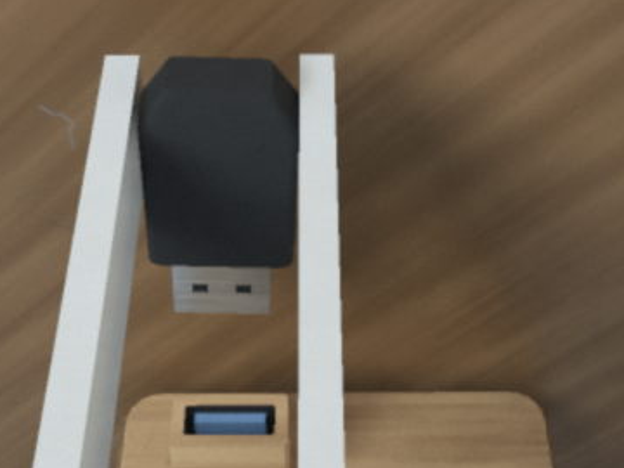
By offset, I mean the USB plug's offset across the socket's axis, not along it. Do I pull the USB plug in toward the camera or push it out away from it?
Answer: Pull it in toward the camera, 4 mm.
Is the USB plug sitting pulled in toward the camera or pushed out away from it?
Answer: Pushed out away from the camera, 4 mm.
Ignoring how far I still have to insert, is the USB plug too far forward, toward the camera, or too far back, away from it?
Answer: It's too far back.
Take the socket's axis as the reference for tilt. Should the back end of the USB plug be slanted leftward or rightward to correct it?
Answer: It should be slanted leftward.
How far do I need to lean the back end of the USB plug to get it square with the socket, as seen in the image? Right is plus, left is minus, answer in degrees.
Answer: -2°
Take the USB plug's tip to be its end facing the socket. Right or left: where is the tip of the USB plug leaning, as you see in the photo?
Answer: left
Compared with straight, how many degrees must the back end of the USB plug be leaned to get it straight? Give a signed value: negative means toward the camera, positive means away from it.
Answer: +7°
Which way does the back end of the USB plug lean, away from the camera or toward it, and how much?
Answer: Toward the camera, 7 degrees.
